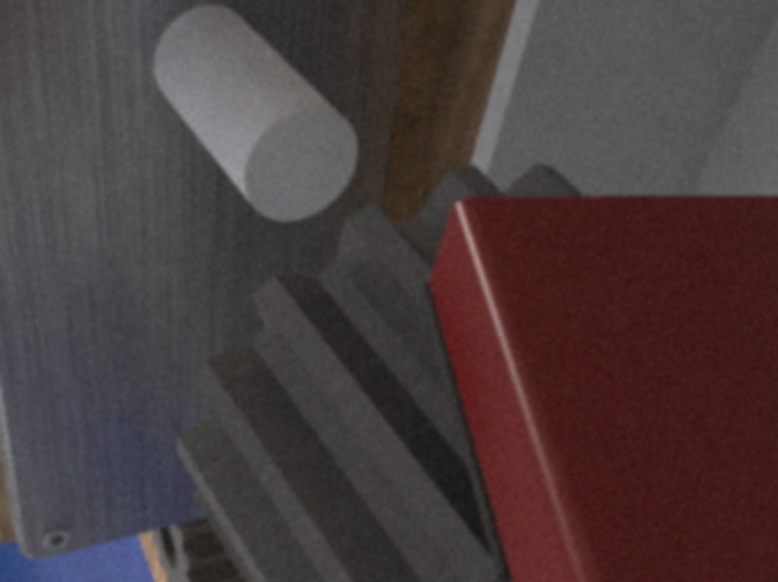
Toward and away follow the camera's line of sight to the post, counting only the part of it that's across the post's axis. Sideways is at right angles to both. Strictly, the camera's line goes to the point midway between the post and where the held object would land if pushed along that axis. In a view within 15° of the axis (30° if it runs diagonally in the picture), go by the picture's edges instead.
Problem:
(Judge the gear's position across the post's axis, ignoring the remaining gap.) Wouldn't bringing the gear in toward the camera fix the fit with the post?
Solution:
No
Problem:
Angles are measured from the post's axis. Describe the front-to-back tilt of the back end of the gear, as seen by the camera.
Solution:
Leaning away from the camera
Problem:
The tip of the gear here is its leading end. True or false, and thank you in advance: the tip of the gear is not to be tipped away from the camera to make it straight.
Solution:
False
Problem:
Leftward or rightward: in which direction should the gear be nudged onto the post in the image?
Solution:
Rightward
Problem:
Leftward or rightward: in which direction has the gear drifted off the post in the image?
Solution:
Leftward
